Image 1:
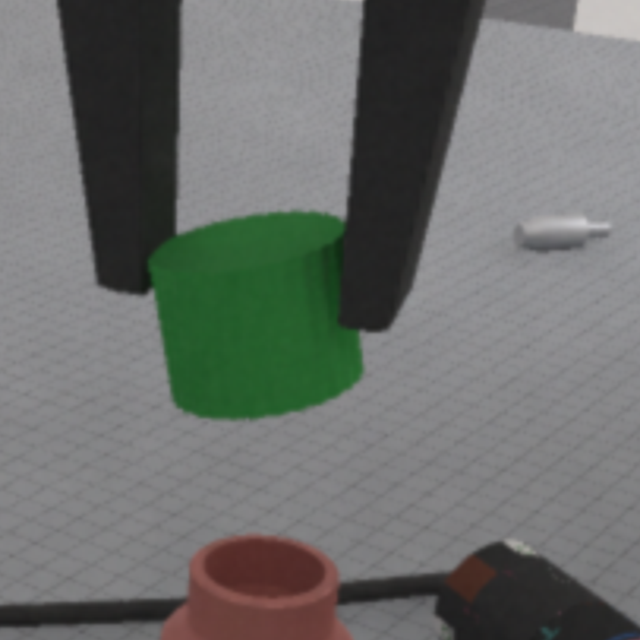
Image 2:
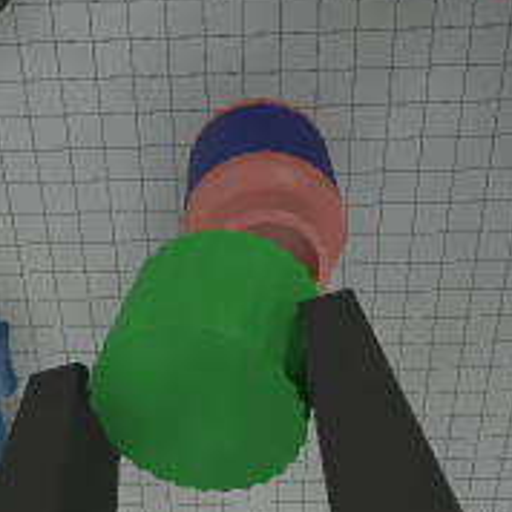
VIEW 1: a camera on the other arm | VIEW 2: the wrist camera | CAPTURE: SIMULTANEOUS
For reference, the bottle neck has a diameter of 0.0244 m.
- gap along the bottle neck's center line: 27.9 mm
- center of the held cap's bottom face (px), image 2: [228, 313]
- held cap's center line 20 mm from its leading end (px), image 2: [200, 397]
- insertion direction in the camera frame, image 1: [0.00, 0.87, 0.49]
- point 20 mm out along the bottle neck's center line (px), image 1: [273, 456]
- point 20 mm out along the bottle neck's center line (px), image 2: [271, 327]

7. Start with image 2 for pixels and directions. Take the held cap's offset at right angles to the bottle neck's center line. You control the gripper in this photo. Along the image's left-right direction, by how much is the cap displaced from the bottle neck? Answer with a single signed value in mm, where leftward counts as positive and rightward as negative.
+6.9 mm

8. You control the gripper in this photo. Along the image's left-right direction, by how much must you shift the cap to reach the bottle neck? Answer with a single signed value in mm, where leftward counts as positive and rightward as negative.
-6.9 mm

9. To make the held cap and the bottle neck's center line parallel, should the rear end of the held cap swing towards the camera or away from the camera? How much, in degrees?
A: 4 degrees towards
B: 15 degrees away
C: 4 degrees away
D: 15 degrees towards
A

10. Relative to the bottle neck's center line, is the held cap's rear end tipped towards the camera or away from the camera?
away
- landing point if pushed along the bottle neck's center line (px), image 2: [227, 232]
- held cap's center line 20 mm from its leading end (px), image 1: [249, 262]

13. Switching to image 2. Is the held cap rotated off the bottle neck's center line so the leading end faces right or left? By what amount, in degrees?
right, 12 degrees

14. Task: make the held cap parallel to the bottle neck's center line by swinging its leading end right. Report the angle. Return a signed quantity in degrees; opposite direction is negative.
-12
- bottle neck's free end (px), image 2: [266, 270]
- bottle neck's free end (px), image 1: [264, 567]

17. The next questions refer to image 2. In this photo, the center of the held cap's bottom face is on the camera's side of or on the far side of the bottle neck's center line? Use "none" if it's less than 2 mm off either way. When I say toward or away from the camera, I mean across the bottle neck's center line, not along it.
camera's side
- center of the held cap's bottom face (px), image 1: [266, 383]
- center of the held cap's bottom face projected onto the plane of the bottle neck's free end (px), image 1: [254, 537]

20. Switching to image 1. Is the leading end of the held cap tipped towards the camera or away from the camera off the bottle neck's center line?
towards
